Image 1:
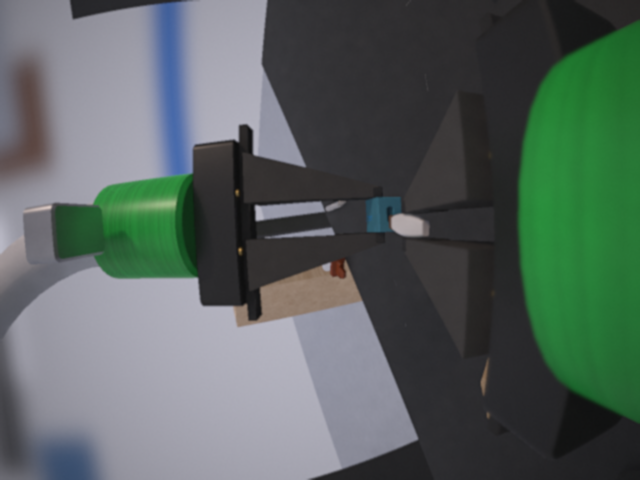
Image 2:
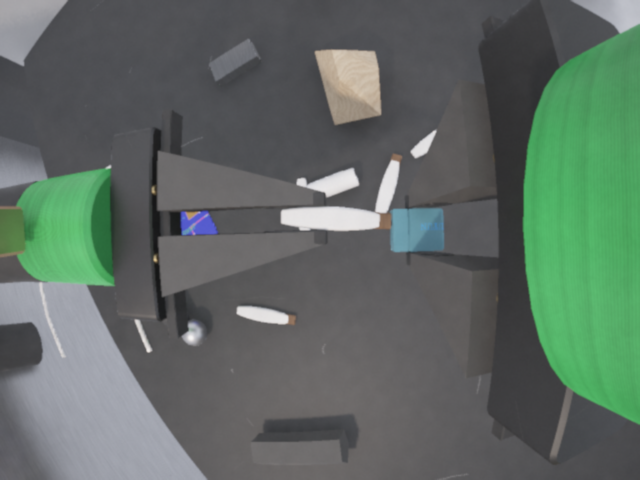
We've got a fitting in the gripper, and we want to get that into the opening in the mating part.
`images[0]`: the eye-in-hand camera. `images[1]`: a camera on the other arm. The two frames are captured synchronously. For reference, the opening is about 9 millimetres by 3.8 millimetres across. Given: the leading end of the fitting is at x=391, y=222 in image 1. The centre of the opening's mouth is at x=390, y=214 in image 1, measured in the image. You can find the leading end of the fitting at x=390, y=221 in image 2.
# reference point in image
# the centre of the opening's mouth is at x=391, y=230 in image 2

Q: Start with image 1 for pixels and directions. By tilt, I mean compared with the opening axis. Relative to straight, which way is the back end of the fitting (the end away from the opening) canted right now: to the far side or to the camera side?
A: Camera side
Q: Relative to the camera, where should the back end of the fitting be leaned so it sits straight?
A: Away from the camera
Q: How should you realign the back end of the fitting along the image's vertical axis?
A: Tilt it up
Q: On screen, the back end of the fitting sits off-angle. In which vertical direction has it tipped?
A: Down
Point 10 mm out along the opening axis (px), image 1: x=397, y=213
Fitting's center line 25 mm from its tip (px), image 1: x=405, y=224
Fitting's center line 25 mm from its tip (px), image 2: x=338, y=218
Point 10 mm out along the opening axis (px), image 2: x=371, y=231
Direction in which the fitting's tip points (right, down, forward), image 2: [1.00, 0.04, -0.01]
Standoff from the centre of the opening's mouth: 0.5 mm
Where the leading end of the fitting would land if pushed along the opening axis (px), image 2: x=391, y=221
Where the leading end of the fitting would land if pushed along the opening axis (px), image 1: x=390, y=222
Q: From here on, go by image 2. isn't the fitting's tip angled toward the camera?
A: no
